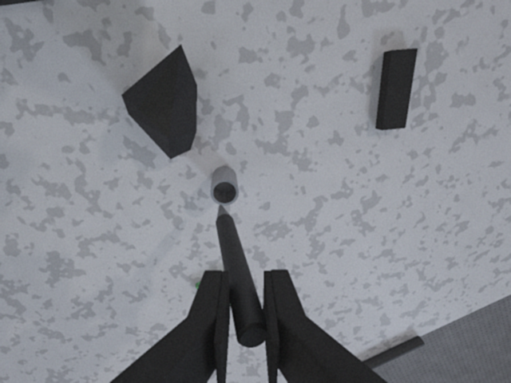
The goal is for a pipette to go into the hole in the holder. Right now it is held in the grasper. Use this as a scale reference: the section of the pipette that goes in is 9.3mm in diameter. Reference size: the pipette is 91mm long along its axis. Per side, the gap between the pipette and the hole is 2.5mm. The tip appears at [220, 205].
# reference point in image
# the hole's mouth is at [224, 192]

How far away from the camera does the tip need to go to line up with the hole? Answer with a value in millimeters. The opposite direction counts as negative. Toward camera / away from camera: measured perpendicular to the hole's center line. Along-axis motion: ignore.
-5.7
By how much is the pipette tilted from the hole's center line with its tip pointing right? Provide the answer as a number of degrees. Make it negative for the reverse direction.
-6
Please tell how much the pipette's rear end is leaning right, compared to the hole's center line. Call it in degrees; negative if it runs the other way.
6
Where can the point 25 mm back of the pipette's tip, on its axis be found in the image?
[225, 225]
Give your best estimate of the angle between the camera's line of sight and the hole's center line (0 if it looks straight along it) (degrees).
21
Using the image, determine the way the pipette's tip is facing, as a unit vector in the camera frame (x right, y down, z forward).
[-0.20, -0.38, 0.90]
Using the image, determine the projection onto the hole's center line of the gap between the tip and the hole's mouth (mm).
6.9
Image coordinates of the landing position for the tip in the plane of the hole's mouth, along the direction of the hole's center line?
[220, 201]
